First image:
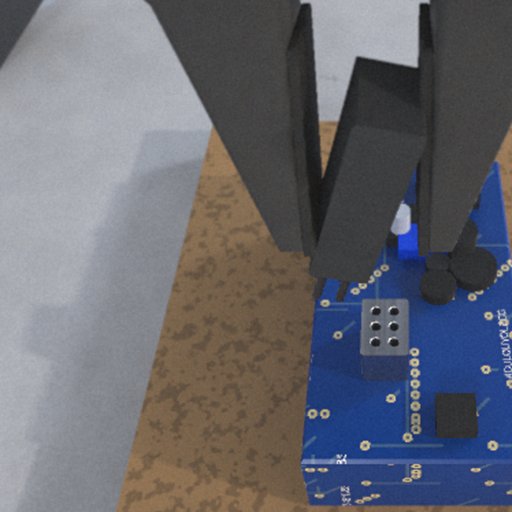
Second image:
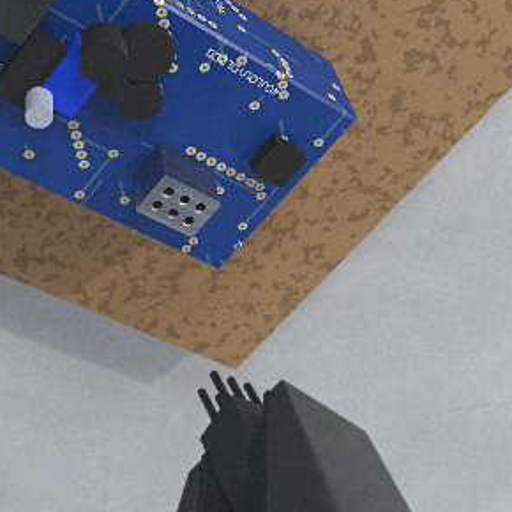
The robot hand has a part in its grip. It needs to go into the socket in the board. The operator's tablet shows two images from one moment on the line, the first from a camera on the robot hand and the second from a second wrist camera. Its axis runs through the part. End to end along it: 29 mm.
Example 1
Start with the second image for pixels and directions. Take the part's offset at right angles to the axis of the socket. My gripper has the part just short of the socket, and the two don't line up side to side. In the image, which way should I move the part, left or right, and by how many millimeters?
Left, 1.6 mm
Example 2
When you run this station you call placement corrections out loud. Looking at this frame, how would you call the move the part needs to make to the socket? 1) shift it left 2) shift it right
1
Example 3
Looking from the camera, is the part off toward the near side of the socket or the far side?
Far side
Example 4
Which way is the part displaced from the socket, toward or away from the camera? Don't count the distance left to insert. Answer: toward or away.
away
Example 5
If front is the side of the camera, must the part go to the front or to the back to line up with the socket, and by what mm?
To the front, 9.6 mm.
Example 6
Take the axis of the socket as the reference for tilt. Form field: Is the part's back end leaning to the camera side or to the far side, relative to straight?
The back end leans 7.3° to the camera side.
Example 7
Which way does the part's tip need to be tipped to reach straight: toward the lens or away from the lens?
Toward the lens, by 7.3°.
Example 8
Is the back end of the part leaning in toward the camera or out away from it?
toward
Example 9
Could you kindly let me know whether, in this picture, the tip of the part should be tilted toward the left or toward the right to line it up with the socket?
The tip should be tilted toward the right.
